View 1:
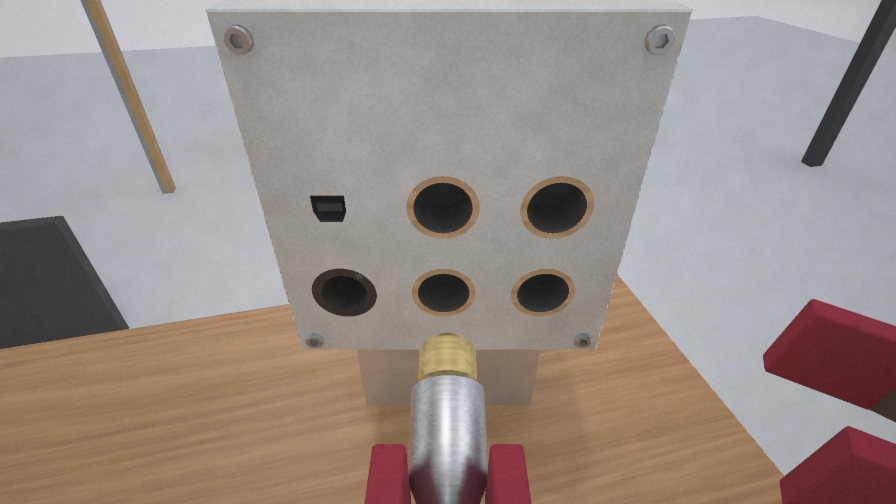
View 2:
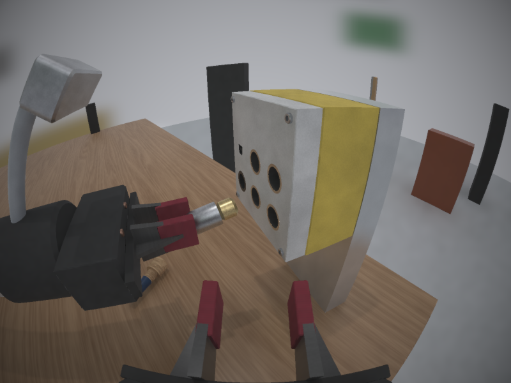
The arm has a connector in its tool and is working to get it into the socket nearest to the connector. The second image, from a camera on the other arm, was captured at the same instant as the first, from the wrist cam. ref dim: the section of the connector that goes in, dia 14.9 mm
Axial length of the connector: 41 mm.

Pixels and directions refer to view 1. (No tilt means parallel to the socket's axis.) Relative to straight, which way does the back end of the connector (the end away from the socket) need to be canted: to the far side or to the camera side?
Camera side

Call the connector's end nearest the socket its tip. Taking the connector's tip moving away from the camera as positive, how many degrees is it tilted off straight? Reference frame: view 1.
-11°

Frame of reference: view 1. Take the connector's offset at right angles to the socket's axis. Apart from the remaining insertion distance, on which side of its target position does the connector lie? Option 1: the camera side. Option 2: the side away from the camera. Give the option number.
2
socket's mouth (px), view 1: (443, 293)
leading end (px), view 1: (447, 343)
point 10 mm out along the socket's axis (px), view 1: (443, 317)
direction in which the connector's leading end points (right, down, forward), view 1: [0.00, -0.75, 0.67]
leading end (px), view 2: (235, 205)
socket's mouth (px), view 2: (255, 197)
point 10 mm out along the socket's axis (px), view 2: (243, 199)
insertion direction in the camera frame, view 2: [0.91, -0.21, 0.34]
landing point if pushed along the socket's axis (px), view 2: (256, 200)
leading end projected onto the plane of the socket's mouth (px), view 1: (447, 299)
